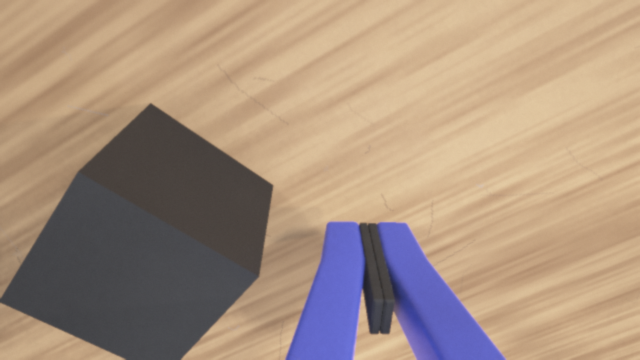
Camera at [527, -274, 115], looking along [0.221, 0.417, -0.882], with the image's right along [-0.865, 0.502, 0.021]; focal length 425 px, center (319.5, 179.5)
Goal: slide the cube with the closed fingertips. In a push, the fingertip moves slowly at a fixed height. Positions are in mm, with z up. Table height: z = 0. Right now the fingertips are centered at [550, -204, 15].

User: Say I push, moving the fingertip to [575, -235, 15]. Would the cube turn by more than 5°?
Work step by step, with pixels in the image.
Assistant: The push goes from [366, 237] to [231, 194].
In the image, it goes mostly left.
The center of mass is at [157, 234]. Projected to the push's height, it's at [163, 222].
The push's line passes above the center of mass.
Pushing left, above the center of mass, turns it counterclockwise.
Answer: Yes
